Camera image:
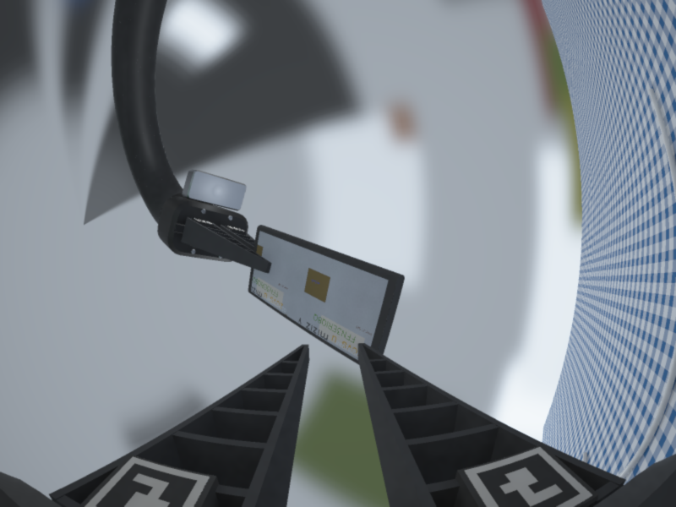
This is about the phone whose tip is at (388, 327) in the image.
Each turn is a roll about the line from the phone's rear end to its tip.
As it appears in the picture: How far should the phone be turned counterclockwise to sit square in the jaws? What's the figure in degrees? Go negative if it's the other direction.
-8
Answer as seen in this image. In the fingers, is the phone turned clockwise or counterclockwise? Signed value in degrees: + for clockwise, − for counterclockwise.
-8
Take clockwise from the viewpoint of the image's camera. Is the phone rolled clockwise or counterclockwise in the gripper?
Counterclockwise
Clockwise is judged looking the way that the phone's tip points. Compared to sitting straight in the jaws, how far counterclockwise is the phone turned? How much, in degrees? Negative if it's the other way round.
-8
